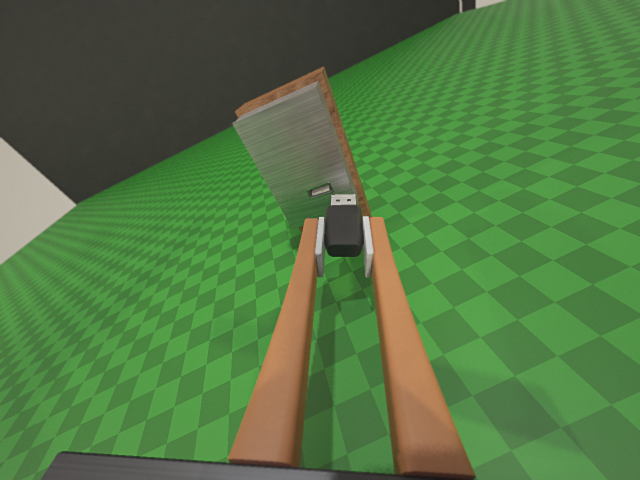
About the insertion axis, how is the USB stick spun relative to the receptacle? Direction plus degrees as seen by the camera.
CW 18°

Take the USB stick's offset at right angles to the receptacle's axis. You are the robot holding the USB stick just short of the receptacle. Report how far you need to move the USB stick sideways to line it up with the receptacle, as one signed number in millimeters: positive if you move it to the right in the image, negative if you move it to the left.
-12.3 mm
